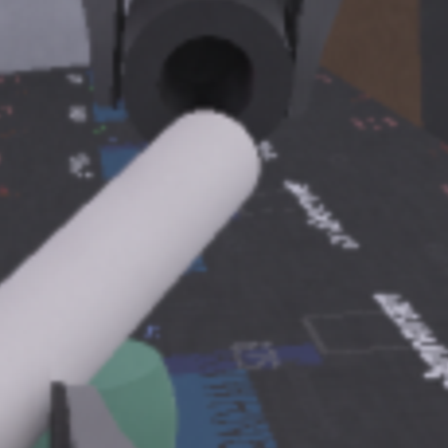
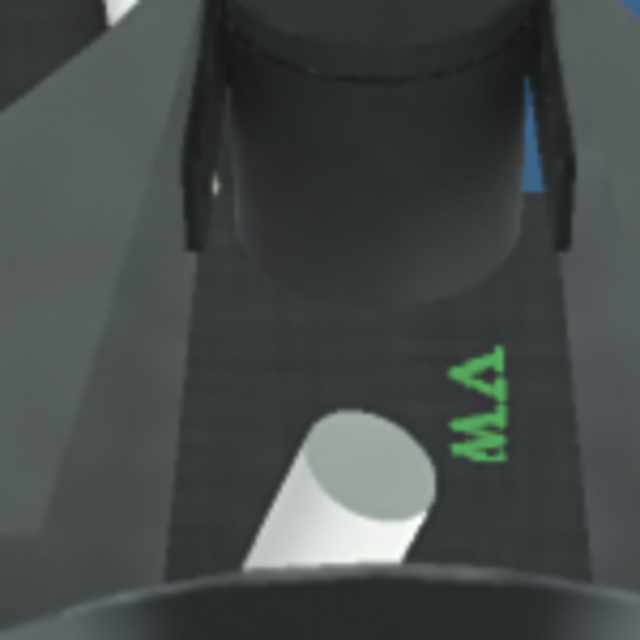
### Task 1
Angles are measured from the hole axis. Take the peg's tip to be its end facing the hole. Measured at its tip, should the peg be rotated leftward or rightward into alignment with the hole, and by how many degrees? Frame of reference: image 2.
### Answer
Leftward, 21°
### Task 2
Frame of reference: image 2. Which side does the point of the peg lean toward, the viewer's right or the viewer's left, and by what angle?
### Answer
The viewer's right, 21°
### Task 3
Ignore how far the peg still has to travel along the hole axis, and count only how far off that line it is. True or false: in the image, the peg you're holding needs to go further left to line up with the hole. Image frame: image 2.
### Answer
False
